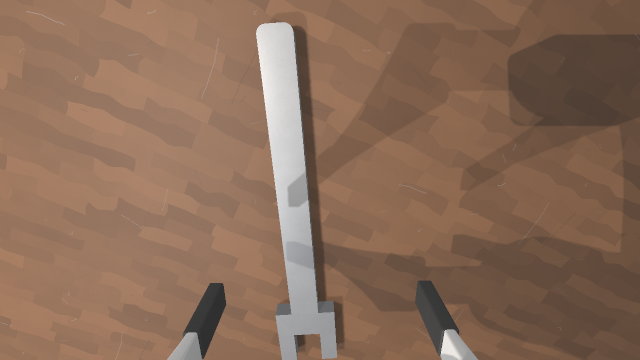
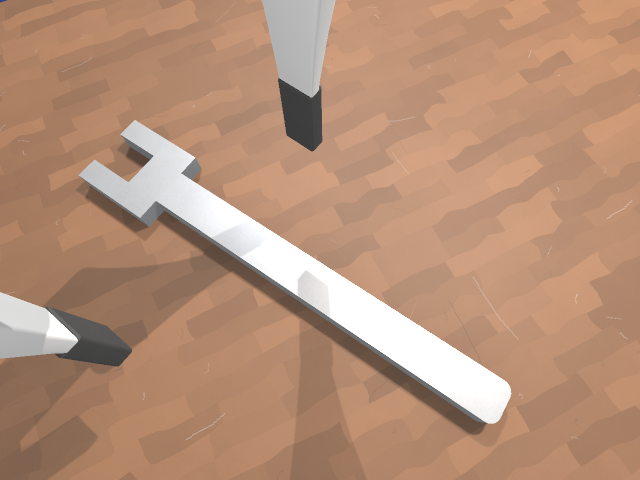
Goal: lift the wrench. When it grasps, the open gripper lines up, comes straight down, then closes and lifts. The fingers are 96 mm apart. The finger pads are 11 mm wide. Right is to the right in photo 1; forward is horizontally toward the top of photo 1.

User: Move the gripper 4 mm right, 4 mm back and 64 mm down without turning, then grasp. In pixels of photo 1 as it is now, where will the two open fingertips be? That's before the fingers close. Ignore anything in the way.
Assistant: (259, 235) and (392, 233)

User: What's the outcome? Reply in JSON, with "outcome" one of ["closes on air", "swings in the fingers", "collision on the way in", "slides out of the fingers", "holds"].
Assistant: {"outcome": "holds"}

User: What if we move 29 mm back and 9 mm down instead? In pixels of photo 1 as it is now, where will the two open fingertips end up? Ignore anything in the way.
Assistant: (235, 324) and (405, 322)

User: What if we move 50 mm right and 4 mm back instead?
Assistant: (324, 299) and (512, 297)

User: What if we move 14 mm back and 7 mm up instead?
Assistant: (224, 326) and (417, 324)

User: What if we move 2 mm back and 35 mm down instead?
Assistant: (242, 256) and (397, 255)

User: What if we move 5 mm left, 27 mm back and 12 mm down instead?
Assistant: (227, 317) and (395, 315)

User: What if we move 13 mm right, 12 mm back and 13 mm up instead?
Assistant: (247, 333) and (450, 331)

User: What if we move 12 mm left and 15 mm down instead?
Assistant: (212, 275) and (386, 273)
